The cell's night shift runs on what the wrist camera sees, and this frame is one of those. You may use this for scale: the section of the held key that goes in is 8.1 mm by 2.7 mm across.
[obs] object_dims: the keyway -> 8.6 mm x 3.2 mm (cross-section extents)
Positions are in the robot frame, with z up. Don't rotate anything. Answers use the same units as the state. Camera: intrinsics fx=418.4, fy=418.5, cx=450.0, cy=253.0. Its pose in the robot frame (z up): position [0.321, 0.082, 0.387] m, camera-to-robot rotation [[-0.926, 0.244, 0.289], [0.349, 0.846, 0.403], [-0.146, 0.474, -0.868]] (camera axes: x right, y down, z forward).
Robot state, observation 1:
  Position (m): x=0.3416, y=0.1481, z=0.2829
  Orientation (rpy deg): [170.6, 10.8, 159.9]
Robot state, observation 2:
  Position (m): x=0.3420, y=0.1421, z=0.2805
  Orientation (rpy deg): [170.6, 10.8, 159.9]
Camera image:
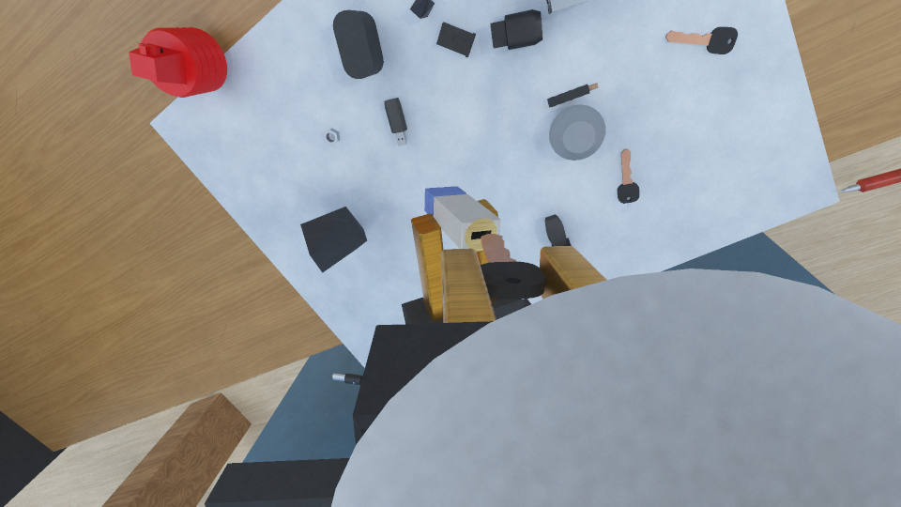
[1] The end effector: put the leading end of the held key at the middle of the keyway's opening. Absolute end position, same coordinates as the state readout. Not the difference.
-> x=0.3467, y=0.1428, z=0.2743

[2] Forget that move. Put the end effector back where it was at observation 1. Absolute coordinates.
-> x=0.3416, y=0.1481, z=0.2829
